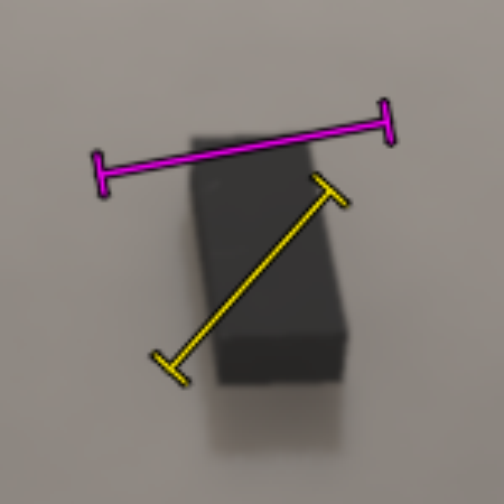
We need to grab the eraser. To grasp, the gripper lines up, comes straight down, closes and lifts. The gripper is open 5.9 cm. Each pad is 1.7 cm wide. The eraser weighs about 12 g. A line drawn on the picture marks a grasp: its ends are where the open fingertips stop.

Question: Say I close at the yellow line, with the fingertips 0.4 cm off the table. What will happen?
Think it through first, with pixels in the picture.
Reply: Open fingertips: [170, 369] and [330, 190]
Way in: a finger hits the eraser at [310, 148].
Answer: A finger hits the eraser on the way in.
